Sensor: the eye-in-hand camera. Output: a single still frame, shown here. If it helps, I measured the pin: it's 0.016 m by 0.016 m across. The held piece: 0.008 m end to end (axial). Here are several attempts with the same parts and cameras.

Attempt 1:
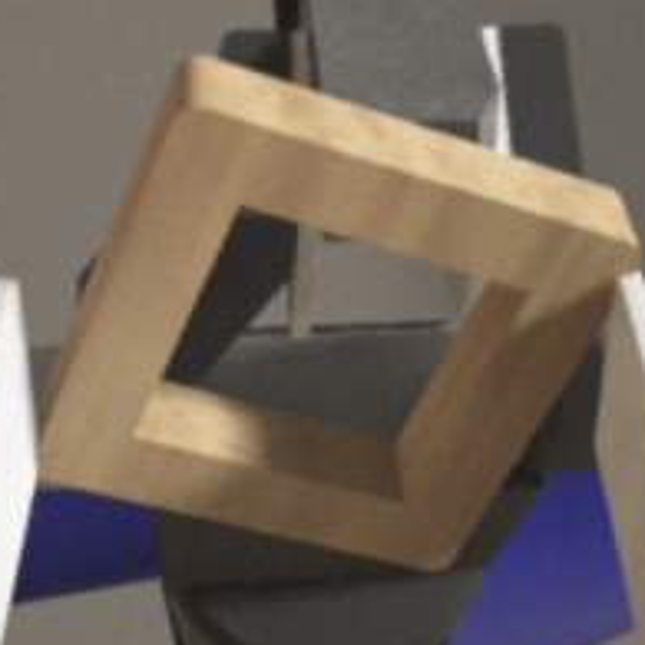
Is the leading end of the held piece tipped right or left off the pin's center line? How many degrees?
0°
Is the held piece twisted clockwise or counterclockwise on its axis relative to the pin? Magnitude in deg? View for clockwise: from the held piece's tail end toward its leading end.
clockwise, 23°
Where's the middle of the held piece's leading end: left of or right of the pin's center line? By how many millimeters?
left, 9.6 mm
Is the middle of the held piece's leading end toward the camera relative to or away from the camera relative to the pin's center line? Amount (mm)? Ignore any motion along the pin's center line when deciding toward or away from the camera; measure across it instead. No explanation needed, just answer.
away, 8.3 mm
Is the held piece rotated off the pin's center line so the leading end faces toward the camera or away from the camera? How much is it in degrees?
toward, 1°
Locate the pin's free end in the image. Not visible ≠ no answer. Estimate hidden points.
(411, 179)

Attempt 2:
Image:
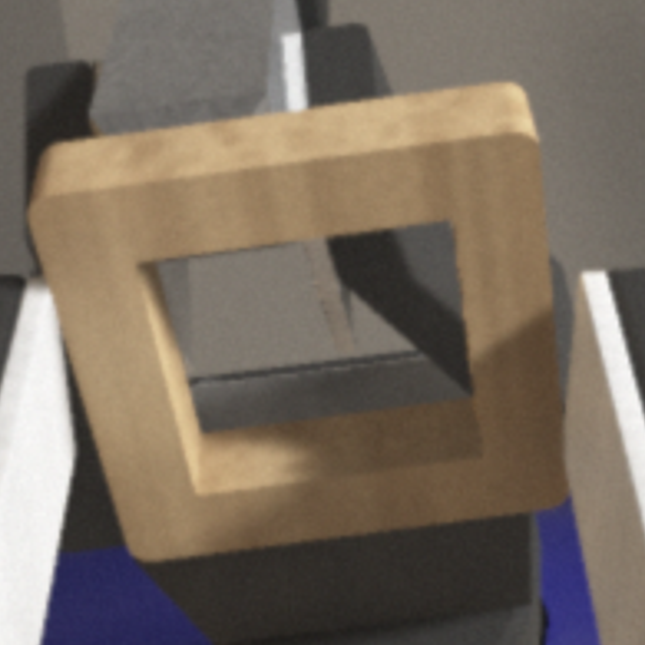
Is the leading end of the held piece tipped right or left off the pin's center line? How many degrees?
left, 2°
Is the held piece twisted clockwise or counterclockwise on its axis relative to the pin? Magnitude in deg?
0°
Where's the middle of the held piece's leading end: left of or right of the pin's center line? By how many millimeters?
right, 11.6 mm
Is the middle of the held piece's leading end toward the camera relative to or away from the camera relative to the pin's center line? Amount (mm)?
away, 8.7 mm
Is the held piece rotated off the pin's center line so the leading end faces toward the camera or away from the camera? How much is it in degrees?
toward, 3°
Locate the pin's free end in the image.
(194, 192)

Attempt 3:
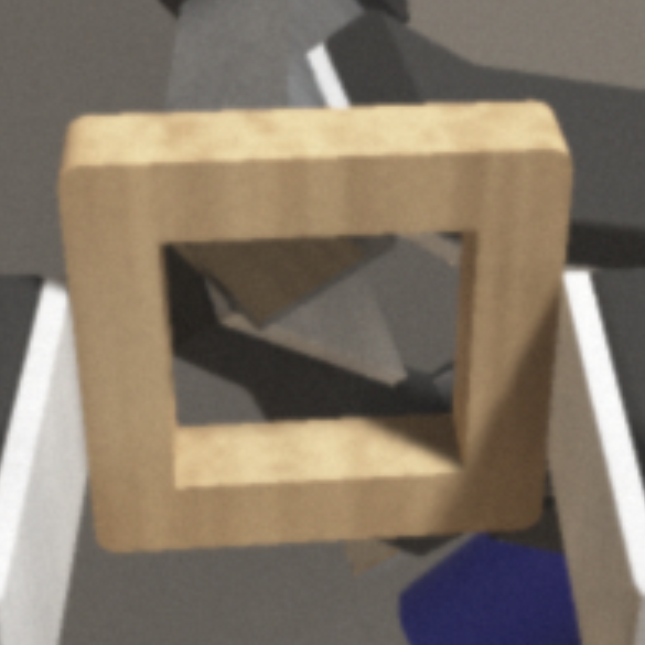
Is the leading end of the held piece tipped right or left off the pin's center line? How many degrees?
left, 3°
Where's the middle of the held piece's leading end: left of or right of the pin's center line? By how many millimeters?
right, 3.9 mm
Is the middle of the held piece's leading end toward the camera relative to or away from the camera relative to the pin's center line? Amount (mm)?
away, 5.4 mm
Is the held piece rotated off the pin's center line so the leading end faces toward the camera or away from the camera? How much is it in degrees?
away, 1°
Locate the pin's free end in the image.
(272, 246)

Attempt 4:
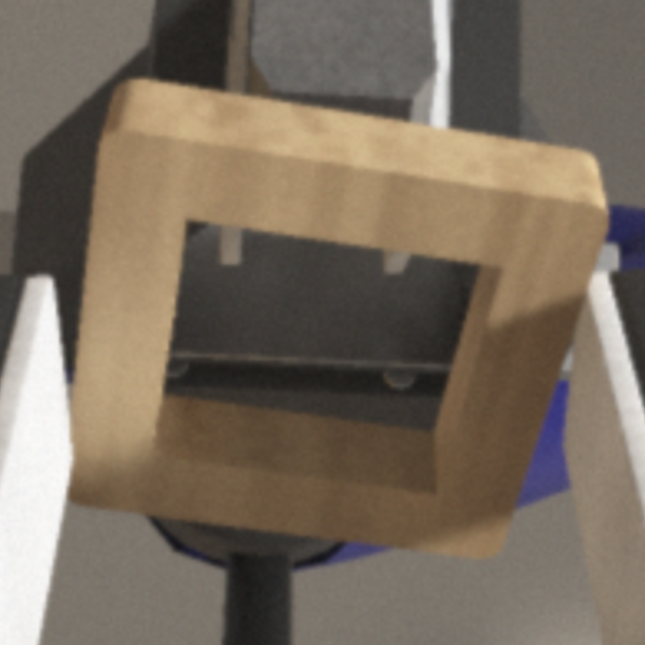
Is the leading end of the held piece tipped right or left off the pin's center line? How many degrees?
right, 1°
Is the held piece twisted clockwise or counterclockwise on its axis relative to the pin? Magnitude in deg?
clockwise, 6°
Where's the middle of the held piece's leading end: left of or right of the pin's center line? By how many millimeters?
left, 1.5 mm
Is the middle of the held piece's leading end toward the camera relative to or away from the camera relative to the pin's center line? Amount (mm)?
away, 13.6 mm
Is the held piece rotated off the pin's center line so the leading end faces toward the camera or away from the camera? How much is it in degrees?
away, 7°
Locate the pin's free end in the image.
(338, 149)

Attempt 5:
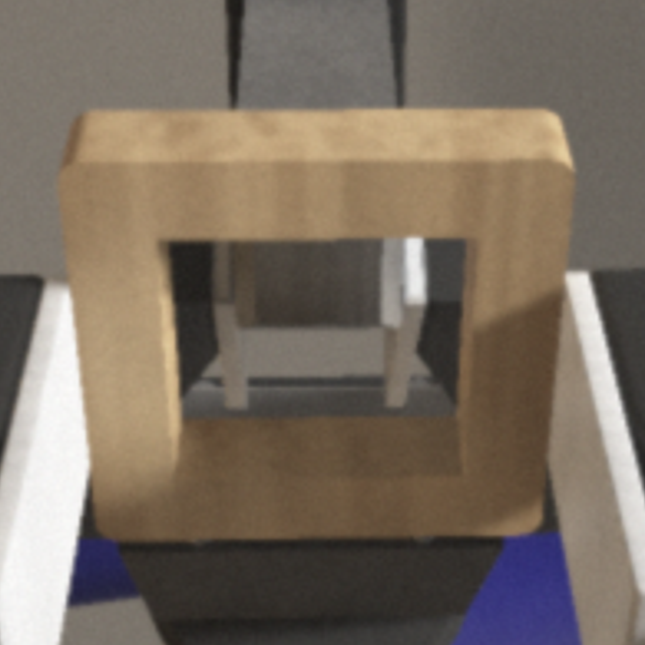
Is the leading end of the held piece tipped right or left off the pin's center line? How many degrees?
0°
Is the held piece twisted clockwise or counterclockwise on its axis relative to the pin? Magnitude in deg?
0°
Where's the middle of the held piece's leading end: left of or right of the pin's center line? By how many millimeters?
0.0 mm
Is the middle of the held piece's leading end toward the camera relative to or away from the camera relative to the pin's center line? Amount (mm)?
0.0 mm
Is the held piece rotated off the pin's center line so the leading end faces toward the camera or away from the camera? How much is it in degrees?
0°
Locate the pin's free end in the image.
(318, 273)

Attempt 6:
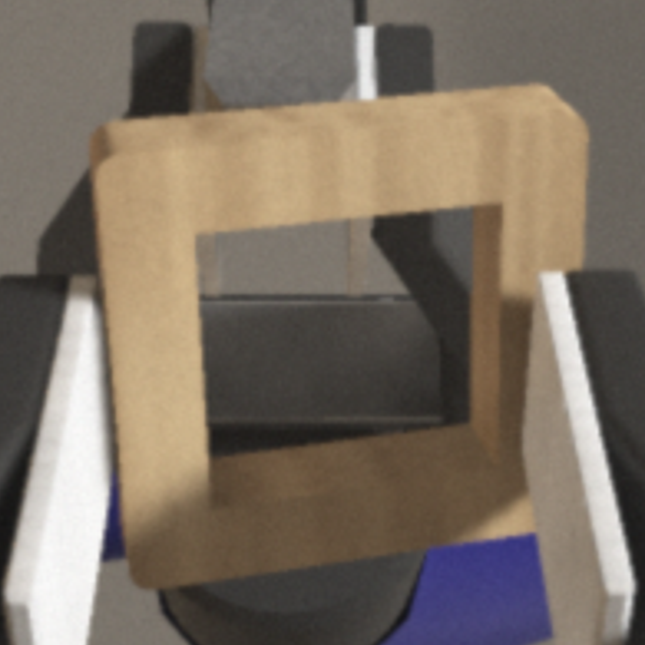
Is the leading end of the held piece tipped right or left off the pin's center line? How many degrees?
left, 11°
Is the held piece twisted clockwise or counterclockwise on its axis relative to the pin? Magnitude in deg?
0°
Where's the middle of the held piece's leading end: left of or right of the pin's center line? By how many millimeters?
right, 5.2 mm
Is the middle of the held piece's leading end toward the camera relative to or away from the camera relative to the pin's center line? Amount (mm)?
0.0 mm
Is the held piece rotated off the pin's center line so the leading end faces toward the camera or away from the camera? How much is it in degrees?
away, 11°
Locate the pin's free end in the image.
(281, 152)
